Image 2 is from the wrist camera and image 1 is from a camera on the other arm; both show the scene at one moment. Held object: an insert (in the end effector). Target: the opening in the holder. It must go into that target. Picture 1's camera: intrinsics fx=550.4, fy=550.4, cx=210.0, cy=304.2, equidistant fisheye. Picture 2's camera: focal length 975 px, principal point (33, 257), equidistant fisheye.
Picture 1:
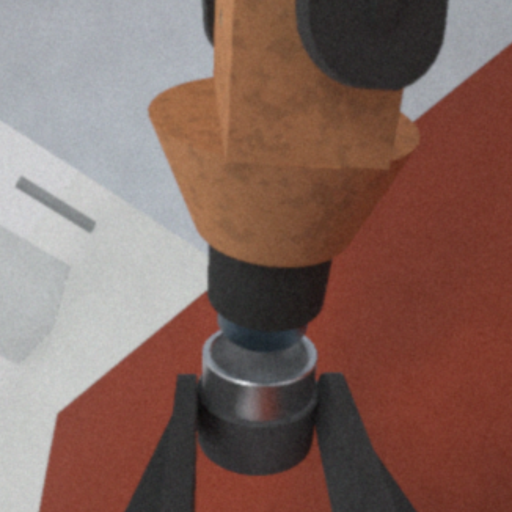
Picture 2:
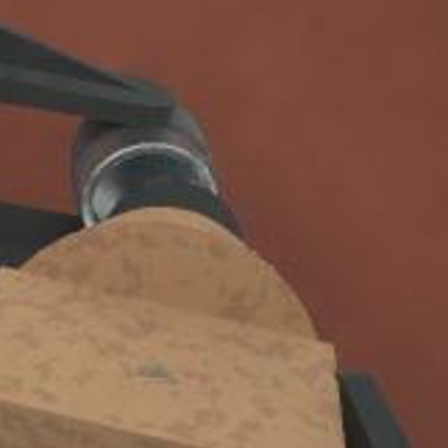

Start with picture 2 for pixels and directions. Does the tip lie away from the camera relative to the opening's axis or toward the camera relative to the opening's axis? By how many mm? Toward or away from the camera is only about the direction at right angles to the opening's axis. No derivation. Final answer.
away, 3 mm

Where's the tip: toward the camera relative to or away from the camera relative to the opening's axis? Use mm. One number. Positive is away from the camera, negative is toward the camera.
3

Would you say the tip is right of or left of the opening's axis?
right

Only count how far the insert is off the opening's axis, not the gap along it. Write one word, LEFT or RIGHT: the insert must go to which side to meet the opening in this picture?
LEFT

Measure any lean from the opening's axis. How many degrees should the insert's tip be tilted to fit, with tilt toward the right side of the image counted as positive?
-11°

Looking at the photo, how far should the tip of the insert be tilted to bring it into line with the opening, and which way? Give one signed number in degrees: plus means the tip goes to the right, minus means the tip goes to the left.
-11°

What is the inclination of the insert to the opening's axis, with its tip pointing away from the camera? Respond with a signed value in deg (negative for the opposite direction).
4

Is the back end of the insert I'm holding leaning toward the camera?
Yes.
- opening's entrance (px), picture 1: (260, 350)
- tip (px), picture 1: (262, 323)
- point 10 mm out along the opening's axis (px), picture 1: (262, 313)
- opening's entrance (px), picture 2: (150, 208)
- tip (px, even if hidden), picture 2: (175, 226)
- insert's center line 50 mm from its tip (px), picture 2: (151, 366)
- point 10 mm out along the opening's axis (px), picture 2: (155, 231)
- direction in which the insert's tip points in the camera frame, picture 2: [0.20, -0.45, 0.87]
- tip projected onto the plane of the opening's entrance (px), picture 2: (172, 215)
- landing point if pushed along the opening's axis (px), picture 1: (261, 339)

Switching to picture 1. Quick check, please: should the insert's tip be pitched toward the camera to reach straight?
Yes

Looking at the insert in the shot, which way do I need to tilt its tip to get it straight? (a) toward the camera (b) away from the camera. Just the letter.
a
